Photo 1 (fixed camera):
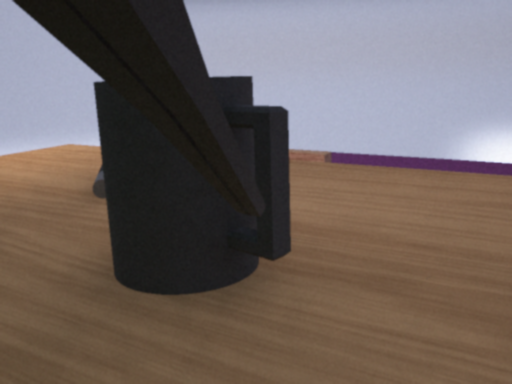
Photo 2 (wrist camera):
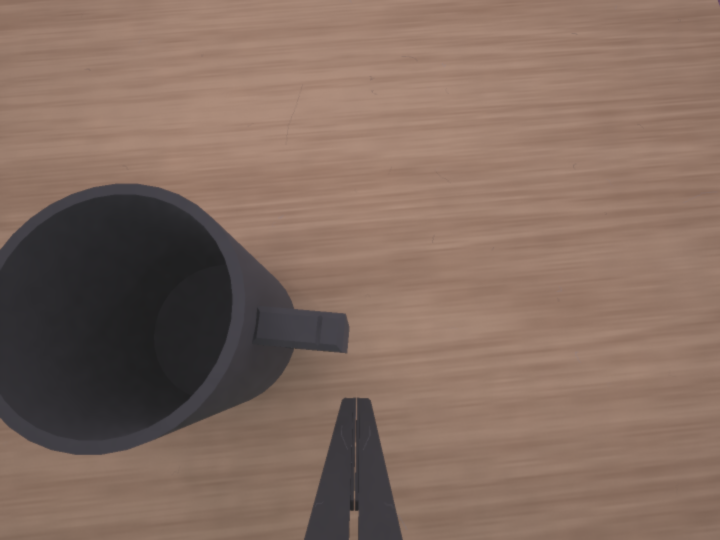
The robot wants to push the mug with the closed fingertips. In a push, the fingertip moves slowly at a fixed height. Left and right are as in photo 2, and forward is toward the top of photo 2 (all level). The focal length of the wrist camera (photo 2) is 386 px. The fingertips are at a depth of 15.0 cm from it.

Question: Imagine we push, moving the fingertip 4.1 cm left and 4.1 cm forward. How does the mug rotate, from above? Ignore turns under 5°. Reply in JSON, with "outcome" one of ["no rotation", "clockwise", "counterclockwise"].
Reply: {"outcome": "counterclockwise"}
